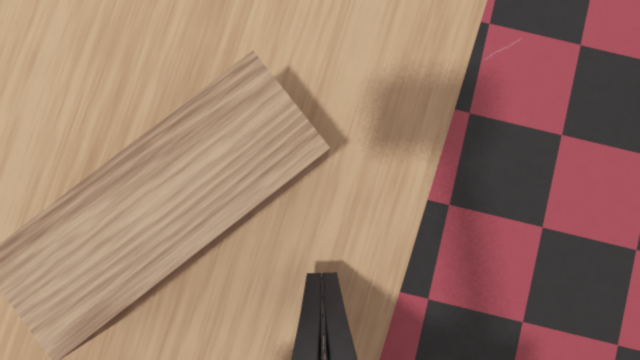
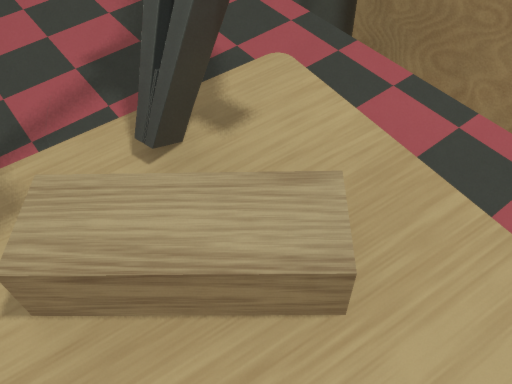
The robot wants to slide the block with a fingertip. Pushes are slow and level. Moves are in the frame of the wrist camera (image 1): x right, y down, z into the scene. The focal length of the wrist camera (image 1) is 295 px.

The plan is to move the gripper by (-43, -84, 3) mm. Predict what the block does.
It slides, and turns counterclockwise by about 40° (seen from above).

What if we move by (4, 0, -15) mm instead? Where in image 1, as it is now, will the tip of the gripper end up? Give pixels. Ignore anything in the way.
(332, 304)

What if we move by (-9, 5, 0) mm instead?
(302, 302)
